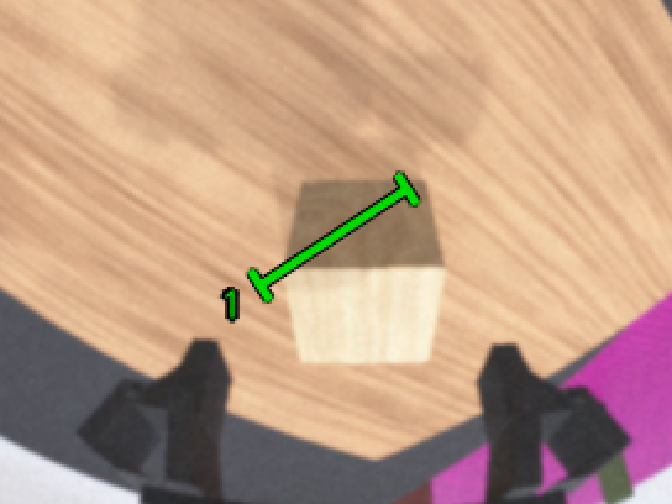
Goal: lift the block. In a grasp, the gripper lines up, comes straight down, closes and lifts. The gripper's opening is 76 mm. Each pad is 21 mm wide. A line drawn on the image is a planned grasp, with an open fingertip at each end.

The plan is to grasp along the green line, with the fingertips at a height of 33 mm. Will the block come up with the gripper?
No
